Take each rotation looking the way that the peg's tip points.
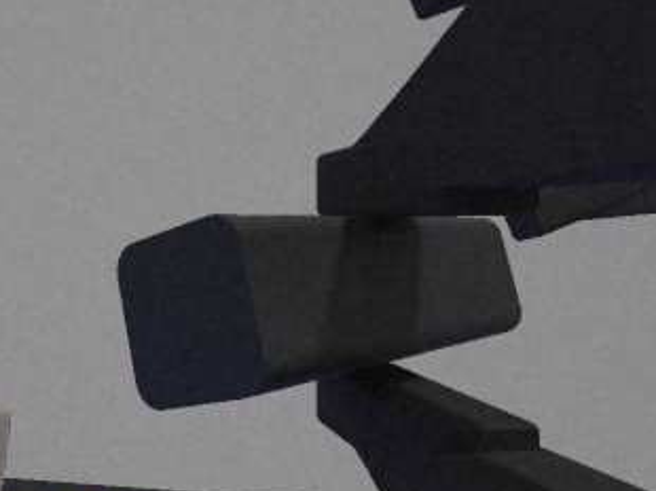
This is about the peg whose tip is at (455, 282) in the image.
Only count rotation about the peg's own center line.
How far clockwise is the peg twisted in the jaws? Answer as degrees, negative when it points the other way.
-15

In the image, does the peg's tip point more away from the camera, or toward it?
Away

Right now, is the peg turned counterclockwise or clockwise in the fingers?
Counterclockwise
